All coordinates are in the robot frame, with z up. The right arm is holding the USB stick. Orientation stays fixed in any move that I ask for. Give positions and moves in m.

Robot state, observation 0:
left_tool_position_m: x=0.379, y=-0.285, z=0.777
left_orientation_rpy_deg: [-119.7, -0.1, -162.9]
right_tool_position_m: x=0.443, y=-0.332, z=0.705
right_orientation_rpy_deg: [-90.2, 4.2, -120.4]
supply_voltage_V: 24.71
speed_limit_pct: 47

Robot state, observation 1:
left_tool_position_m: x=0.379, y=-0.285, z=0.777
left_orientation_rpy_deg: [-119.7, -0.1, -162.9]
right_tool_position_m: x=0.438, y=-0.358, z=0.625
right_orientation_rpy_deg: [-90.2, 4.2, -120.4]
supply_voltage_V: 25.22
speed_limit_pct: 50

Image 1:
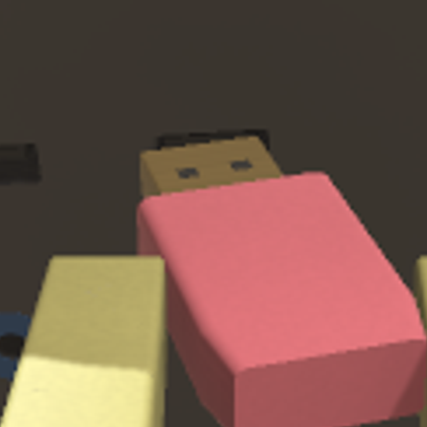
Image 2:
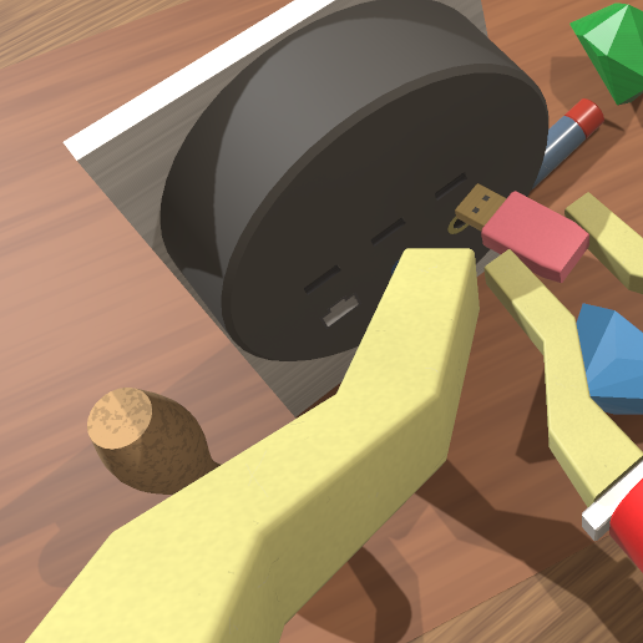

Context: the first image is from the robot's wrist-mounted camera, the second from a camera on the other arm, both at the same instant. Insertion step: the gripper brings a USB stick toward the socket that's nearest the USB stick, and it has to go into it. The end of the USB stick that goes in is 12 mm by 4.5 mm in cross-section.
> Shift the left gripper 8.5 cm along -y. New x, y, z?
x=0.379, y=-0.370, z=0.777
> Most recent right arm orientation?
[-90.2, 4.2, -120.4]
